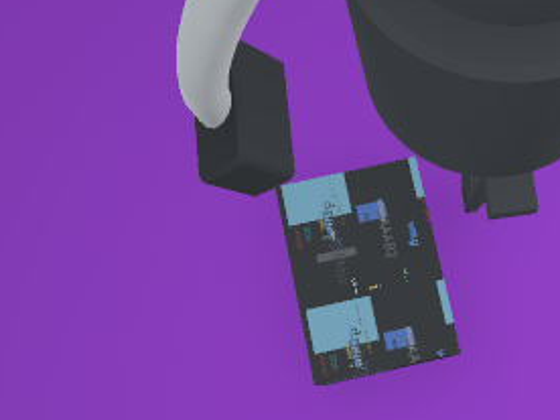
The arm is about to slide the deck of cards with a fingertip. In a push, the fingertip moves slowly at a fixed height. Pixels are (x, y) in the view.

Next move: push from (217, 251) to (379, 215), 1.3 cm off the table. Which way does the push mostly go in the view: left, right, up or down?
right

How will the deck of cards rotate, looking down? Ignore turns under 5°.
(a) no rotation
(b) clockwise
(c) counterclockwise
b
